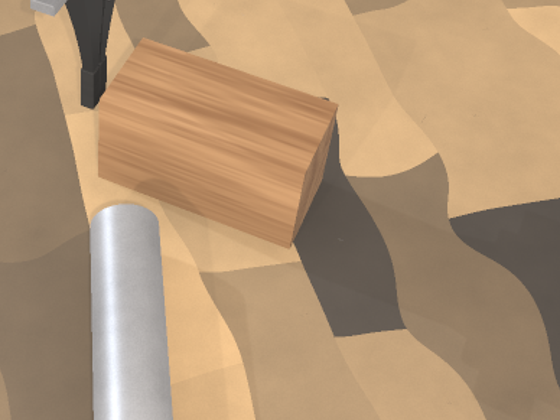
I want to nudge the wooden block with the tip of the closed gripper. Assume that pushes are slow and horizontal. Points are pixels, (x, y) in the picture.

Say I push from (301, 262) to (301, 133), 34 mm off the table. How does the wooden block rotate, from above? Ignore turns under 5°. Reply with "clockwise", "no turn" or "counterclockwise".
counterclockwise
